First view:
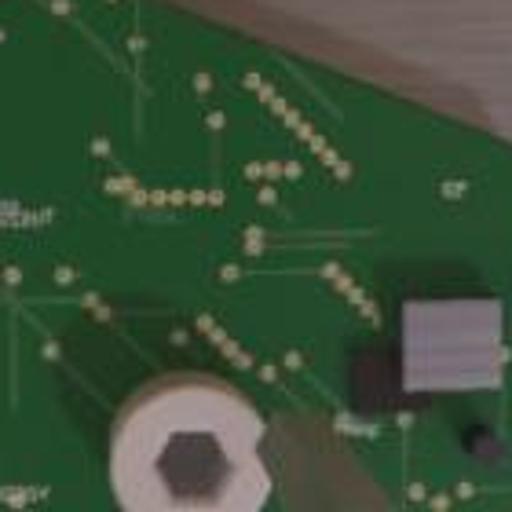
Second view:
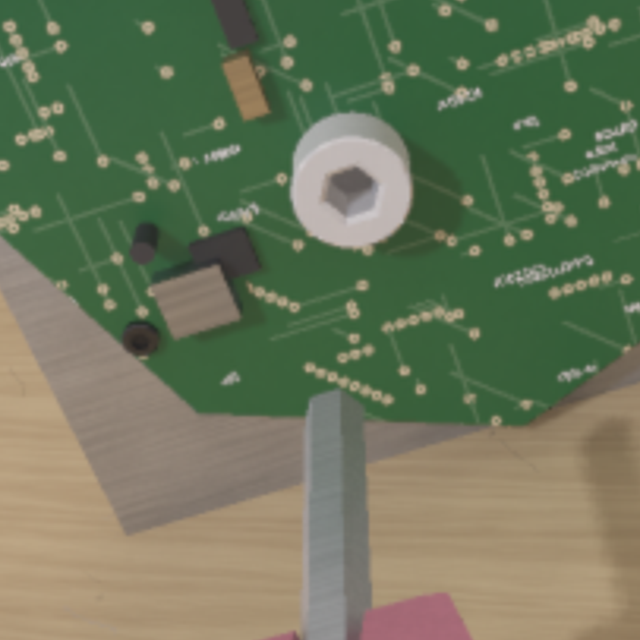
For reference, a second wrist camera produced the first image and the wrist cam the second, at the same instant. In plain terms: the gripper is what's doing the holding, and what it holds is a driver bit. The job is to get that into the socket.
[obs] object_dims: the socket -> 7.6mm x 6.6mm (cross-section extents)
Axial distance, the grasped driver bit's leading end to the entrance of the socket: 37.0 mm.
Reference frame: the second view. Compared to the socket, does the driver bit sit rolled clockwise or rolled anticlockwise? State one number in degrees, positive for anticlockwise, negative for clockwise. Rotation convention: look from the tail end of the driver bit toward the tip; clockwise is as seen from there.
-1
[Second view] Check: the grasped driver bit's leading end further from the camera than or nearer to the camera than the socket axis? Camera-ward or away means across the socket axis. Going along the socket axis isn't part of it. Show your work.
The second view: tip at (334, 412), socket at (352, 194)
The first view: tip at (297, 446), socket at (192, 466)
Let g be the gap along the axis, d the offset away from the second view's camera, and s the offset to the right in the second view
s ≈ -2.9 mm
In the second view it looks 24.5 mm out along the axis: 0.41 g + 0.91 d + 0.02 s = 24.5
In the first view it looks 0.9 mm out along the axis: 0.21 g - 0.81 d - 0.54 s = 0.9
Solving: g = 36.9 mm, d = 10.4 mm
=> further
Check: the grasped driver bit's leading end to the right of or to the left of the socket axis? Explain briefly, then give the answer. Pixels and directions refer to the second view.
Tip at (334, 412), socket at (352, 194)
Gap along the axis ≈ 37.0 mm
Pushed straight in, it lands at (332, 265)
Its miss has a component of 21.9 px to the left
Scale that way ≈ 7.48 px/mm
Offset = 21.9 / 7.48 = 2.9 mm
=> left
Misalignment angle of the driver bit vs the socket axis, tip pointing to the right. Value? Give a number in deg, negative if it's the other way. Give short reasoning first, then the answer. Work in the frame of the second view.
Tip at (334, 412)
30 mm back along its center line: (336, 580)
If it were straight, that would be at (336, 580)
The difference has a component of 0.0 px to the left
At about 10.45 px/mm, that's 0.0 / 10.45 = 0.0 mm
Its tail end leans asin(0.0 / 30) = 0° that way
=> 0
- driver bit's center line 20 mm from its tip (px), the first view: (332, 503)
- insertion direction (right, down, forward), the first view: [0.00, -0.01, 1.00]
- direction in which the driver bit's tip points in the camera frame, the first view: [0.00, -0.01, 1.00]
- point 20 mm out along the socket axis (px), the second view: (355, 262)
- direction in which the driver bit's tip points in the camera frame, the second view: [-0.05, -0.46, 0.89]
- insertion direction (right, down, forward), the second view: [-0.05, -0.46, 0.89]
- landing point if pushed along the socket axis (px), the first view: (253, 373)
